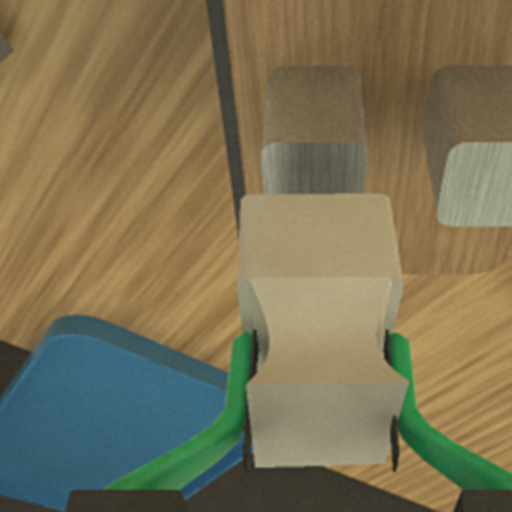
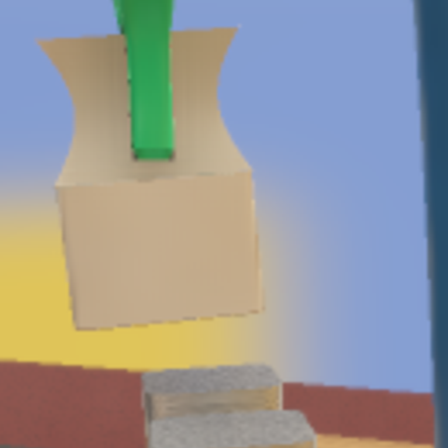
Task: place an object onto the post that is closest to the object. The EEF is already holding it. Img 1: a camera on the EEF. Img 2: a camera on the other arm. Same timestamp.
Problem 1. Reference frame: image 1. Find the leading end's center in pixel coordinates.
(313, 246)
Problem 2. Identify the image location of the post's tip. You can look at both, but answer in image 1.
(314, 186)
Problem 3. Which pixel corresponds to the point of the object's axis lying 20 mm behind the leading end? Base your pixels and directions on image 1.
(317, 316)
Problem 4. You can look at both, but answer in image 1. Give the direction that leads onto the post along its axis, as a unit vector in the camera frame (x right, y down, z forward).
[0.00, -0.79, 0.62]
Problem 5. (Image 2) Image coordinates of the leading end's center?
(169, 305)
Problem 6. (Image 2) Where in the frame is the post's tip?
(210, 378)
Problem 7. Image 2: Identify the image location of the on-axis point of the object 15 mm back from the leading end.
(160, 219)
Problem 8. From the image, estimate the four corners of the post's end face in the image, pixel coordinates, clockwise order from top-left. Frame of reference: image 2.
(141, 371), (269, 362), (284, 386), (144, 396)
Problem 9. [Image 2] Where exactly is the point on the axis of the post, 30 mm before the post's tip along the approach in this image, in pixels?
(201, 208)
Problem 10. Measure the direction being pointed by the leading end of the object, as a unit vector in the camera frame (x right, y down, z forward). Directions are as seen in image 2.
[0.06, 0.97, 0.23]
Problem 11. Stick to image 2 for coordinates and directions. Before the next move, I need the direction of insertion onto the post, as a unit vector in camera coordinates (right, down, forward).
[0.02, 0.98, 0.17]
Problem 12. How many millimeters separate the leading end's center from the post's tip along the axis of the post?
13.4 mm
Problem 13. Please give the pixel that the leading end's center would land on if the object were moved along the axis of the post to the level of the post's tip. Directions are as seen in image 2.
(173, 380)
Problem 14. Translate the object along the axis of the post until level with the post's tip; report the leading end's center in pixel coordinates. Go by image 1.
(314, 208)
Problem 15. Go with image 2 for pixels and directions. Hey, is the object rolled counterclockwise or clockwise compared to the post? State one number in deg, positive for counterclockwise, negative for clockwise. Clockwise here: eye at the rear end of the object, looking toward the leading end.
-2.1
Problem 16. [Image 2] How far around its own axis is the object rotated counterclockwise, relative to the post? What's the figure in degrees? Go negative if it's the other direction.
-2.1
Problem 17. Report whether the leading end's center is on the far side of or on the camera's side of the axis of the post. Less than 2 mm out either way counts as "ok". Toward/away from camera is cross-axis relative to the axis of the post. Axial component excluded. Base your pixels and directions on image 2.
ok
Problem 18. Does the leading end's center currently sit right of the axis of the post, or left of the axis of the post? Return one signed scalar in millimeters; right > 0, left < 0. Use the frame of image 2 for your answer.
-6.4
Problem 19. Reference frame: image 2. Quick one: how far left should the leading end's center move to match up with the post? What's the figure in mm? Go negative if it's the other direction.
-6.4
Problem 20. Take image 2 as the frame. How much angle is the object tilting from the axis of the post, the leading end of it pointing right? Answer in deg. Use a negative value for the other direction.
3.0
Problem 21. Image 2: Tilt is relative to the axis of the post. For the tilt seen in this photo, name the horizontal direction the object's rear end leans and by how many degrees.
Left, 3.0°
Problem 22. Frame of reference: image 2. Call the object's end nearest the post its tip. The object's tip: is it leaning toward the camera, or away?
away
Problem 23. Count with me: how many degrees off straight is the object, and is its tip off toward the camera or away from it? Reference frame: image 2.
2.8 degrees, away from the camera.
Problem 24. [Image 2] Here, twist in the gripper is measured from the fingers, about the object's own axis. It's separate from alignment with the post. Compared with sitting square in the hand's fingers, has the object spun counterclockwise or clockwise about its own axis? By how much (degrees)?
2.2° clockwise
